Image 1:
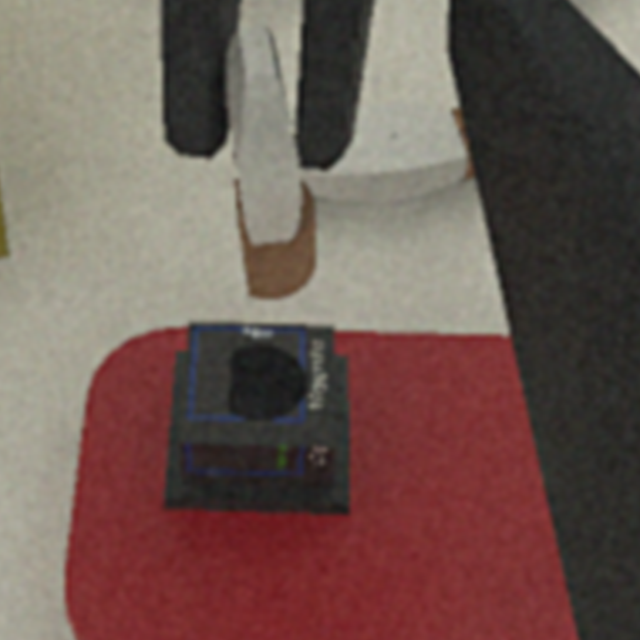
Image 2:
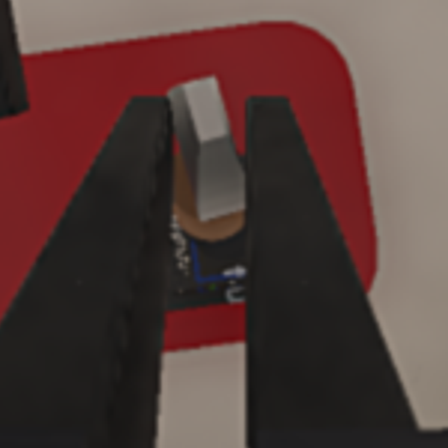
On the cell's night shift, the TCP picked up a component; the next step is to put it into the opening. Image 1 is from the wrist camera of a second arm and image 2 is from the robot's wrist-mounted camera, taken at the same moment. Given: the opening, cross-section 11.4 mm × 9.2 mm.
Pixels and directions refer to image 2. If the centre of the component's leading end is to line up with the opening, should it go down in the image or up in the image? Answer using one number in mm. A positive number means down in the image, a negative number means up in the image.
-0.4
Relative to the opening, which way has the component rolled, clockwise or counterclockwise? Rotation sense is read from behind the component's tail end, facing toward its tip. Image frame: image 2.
Counterclockwise
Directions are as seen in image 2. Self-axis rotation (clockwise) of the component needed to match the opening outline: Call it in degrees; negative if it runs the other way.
8.9
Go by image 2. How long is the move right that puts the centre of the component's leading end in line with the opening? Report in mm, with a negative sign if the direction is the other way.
1.2
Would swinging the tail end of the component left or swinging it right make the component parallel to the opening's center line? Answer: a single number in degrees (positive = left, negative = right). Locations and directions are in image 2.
1.1
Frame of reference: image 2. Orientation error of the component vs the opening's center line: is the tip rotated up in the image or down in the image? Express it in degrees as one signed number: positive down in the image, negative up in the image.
6.7
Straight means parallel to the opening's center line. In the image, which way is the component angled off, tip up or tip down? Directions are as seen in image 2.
Tip down
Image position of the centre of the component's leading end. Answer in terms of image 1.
(270, 262)
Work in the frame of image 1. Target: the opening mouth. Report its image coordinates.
(259, 382)
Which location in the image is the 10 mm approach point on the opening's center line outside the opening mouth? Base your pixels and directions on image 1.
(259, 327)
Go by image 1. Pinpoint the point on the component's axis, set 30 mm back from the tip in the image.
(259, 86)
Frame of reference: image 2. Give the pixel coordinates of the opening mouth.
(226, 220)
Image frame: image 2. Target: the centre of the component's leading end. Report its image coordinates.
(211, 201)
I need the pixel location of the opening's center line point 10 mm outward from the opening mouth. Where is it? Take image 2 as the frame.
(224, 210)
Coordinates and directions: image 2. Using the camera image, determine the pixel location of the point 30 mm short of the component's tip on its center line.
(206, 127)
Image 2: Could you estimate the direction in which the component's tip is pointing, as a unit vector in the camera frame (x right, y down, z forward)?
[0.00, 0.30, 0.95]
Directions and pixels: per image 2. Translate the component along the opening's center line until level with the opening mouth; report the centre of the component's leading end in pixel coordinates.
(217, 223)
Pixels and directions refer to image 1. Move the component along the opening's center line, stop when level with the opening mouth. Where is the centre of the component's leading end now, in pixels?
(269, 380)
